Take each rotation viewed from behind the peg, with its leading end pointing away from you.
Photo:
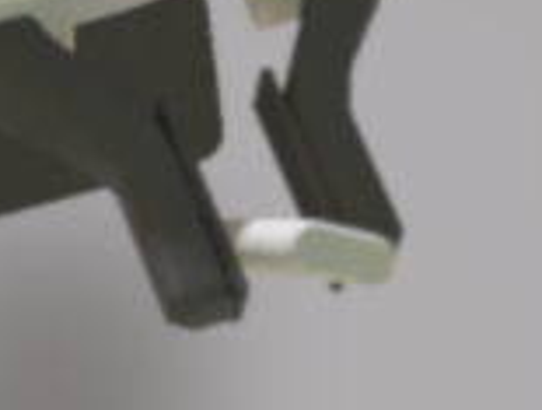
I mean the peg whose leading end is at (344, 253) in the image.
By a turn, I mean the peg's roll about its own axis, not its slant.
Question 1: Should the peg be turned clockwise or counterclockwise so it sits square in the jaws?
Clockwise
